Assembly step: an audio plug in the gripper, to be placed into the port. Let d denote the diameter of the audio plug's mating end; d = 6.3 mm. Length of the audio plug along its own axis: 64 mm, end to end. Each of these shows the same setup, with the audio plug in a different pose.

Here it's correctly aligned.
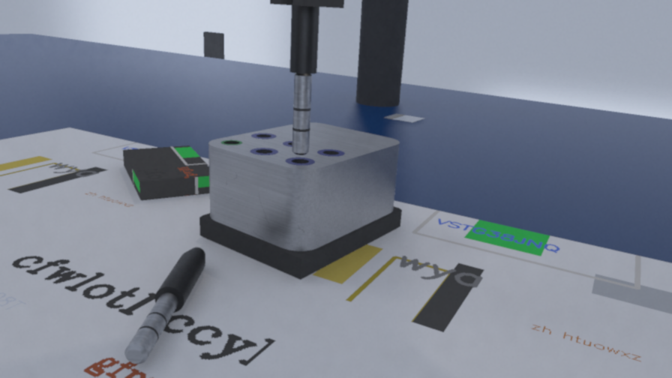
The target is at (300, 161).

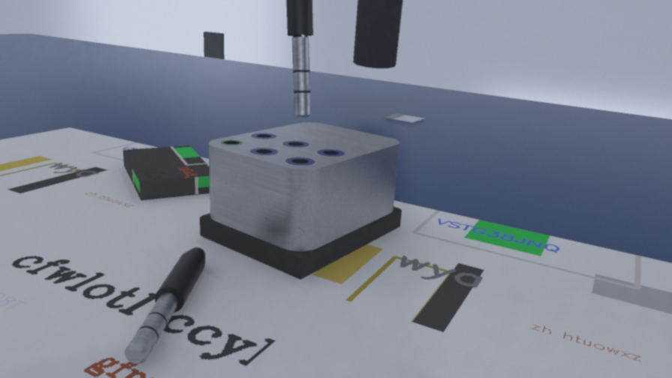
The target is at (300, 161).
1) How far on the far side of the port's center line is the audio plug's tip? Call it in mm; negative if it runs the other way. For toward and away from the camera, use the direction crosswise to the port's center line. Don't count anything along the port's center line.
7

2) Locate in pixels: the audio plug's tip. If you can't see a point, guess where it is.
(302, 117)

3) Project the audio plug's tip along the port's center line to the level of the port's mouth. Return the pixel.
(301, 156)

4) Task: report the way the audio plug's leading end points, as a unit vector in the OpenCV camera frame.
[0.02, 0.98, 0.19]

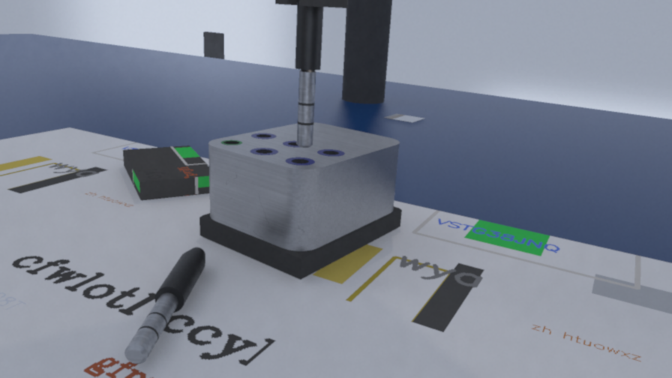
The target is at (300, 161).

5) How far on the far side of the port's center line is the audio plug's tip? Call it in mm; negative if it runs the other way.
11

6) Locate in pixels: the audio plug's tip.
(304, 146)

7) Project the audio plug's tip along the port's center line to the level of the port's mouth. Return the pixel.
(304, 153)

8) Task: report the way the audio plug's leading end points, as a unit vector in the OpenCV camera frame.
[-0.06, 0.95, 0.31]

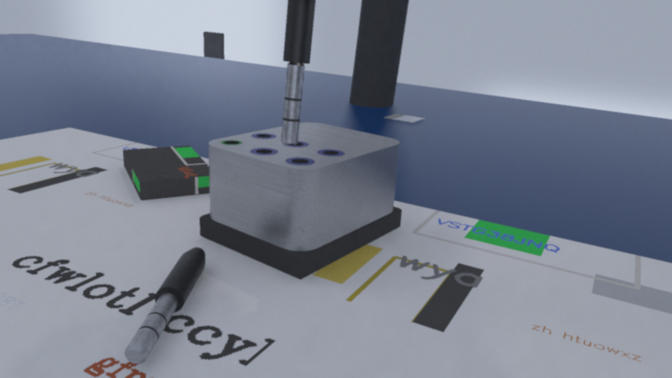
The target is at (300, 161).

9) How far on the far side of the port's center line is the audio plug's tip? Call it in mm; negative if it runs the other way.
1

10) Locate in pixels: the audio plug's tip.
(289, 144)

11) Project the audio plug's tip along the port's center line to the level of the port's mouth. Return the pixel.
(288, 160)

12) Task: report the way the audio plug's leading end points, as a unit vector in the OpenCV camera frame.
[-0.11, 0.96, 0.27]

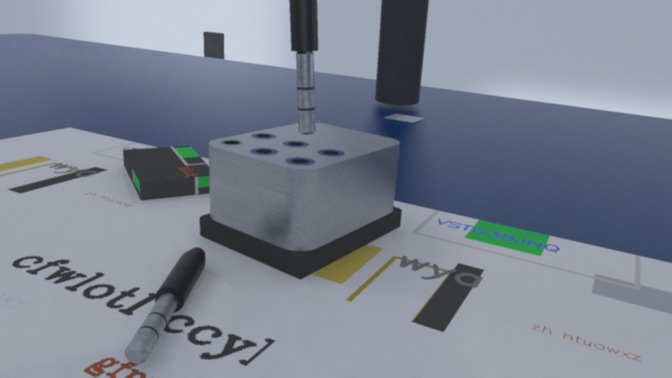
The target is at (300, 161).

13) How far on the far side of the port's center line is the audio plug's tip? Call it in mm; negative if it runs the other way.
1

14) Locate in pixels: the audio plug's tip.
(307, 133)

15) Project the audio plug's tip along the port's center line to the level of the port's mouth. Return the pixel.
(306, 160)

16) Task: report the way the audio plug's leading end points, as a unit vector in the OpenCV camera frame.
[0.01, 0.94, 0.34]

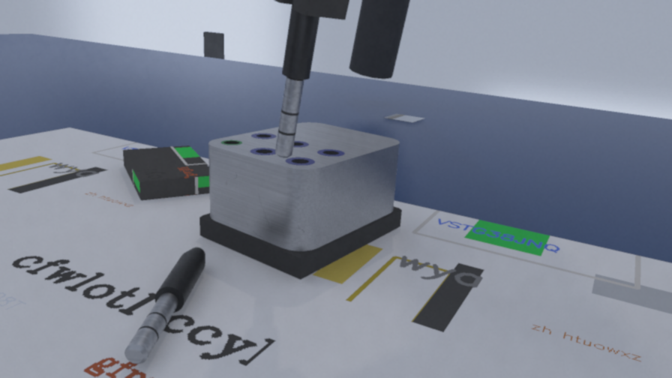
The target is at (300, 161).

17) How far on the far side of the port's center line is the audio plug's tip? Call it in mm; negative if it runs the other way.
-4

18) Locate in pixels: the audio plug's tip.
(283, 155)

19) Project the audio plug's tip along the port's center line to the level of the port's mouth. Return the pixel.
(283, 163)

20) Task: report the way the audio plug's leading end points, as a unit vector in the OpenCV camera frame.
[-0.18, 0.89, 0.42]

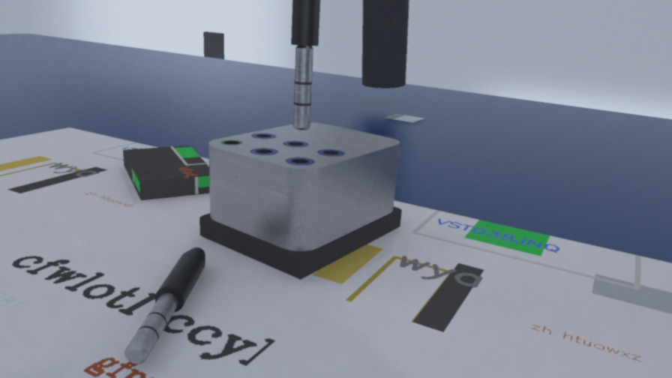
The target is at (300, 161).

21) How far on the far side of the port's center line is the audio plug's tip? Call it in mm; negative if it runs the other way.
0

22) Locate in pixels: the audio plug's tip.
(301, 129)

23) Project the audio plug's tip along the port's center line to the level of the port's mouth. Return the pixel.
(300, 161)

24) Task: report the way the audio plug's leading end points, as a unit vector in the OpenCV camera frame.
[-0.06, 0.95, 0.31]

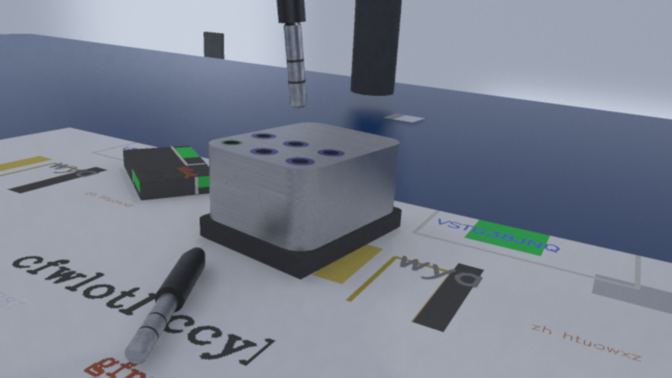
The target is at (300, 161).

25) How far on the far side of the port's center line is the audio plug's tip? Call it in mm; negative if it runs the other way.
3

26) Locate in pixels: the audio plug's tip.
(298, 106)

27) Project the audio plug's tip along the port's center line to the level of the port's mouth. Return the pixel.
(297, 159)

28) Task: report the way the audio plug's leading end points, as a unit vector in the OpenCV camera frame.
[0.05, 0.93, 0.36]
